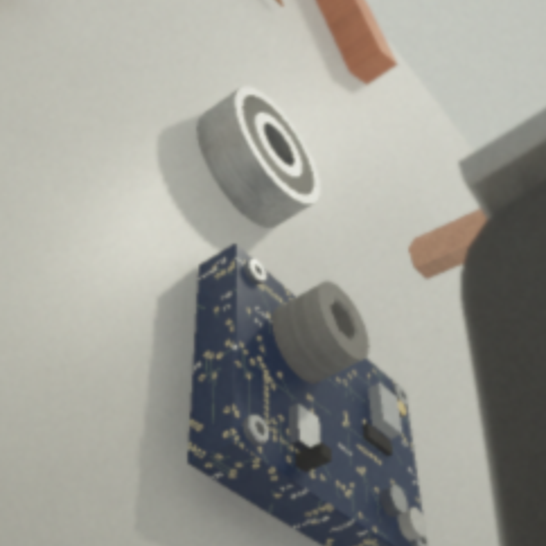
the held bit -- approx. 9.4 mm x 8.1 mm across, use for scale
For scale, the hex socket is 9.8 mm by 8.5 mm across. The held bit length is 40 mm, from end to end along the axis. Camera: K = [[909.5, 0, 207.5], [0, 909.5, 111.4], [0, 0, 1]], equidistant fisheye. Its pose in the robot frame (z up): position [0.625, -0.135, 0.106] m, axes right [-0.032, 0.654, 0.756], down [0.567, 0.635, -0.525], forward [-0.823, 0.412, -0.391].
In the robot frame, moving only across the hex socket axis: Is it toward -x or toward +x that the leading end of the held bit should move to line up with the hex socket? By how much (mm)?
+x, 5.2 mm
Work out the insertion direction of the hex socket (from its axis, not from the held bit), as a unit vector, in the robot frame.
[0.00, 0.00, -1.00]
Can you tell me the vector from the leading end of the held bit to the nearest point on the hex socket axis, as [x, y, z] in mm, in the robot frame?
[5.2, 0.1, 0.0]
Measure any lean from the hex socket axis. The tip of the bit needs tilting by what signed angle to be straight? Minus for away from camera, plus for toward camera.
+8.3°
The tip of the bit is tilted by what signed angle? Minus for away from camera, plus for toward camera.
-8.3°
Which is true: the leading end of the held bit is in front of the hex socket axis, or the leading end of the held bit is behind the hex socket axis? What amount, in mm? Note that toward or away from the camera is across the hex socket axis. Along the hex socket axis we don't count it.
behind, 3.7 mm
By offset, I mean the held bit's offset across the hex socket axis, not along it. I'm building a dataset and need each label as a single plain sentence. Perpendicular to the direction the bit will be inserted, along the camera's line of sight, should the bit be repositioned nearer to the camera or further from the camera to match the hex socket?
It should be repositioned nearer to the camera.
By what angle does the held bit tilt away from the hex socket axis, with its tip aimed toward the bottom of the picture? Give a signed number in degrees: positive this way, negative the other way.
-5.8
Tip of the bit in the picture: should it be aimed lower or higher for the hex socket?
lower
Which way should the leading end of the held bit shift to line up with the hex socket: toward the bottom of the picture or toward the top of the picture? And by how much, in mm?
down, 3.6 mm
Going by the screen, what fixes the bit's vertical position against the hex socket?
Bring it lower
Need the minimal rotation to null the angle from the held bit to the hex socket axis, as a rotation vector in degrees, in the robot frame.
[-1, -10, 0]
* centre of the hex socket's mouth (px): (344, 319)
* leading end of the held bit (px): (418, 259)
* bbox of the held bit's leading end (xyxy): [408, 242, 428, 276]
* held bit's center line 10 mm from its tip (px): (459, 241)
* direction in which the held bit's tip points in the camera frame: [-0.72, 0.43, 0.54]
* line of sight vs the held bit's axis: 65.1°
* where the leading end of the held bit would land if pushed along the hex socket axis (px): (342, 302)
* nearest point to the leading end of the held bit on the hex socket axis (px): (422, 277)
